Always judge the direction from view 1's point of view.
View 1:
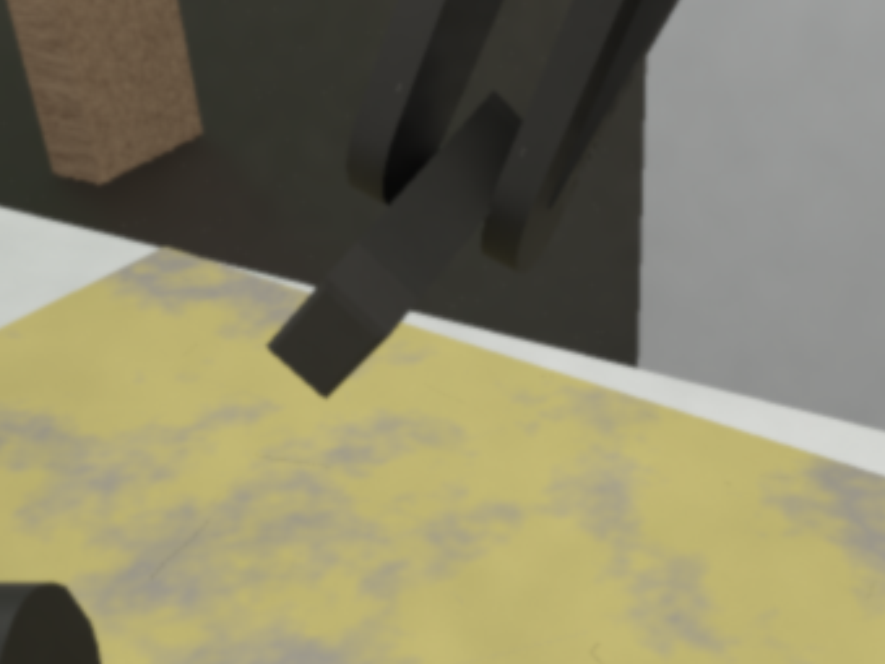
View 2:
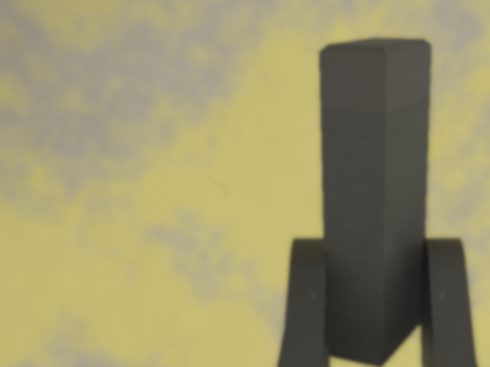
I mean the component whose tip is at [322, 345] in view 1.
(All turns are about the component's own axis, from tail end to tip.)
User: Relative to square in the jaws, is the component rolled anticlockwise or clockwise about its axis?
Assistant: Clockwise
